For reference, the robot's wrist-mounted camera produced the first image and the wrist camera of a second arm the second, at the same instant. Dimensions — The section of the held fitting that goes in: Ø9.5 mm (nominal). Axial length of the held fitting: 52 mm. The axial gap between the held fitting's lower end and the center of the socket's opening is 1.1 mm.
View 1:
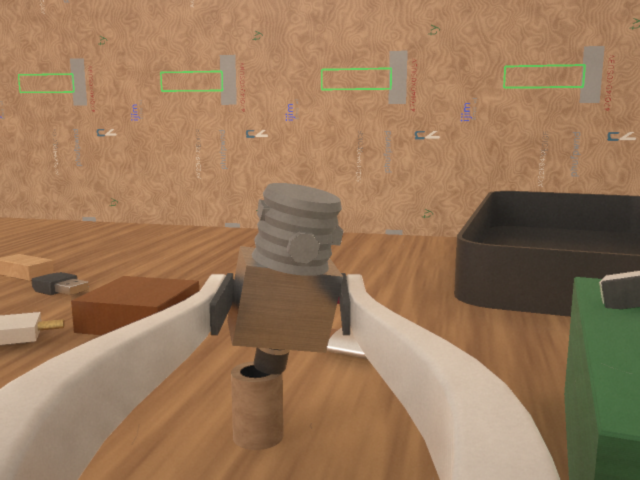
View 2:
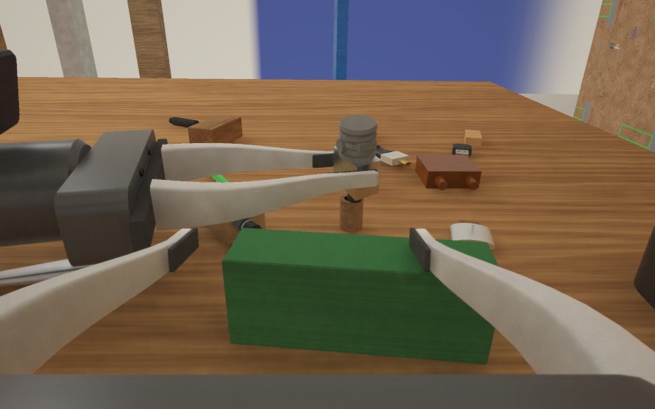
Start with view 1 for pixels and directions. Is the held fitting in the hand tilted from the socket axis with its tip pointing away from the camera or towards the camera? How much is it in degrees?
Away, 5 degrees
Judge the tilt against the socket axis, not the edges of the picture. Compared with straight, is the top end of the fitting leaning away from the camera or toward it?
Toward
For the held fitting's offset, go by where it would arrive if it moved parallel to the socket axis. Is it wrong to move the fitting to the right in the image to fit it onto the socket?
Yes
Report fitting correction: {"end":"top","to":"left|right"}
{"end":"top","to":"left"}
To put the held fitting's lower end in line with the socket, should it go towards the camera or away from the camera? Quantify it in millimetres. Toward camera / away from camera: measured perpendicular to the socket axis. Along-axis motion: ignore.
Towards, 0.5 mm
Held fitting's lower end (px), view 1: (269, 366)
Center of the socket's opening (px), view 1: (256, 371)
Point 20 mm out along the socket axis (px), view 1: (255, 304)
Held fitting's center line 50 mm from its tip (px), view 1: (302, 198)
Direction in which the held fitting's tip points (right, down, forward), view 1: [-0.20, 0.94, 0.26]
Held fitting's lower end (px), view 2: (354, 198)
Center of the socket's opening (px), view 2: (351, 198)
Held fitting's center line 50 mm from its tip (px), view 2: (358, 125)
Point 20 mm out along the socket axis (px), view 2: (353, 168)
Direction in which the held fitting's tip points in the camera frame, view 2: [0.00, 0.80, 0.60]
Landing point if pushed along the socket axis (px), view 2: (354, 200)
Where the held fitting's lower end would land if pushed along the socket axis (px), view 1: (269, 369)
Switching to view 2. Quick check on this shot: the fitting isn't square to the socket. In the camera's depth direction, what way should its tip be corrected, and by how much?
Toward the camera, 12°
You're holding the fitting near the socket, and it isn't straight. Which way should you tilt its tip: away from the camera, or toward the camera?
toward
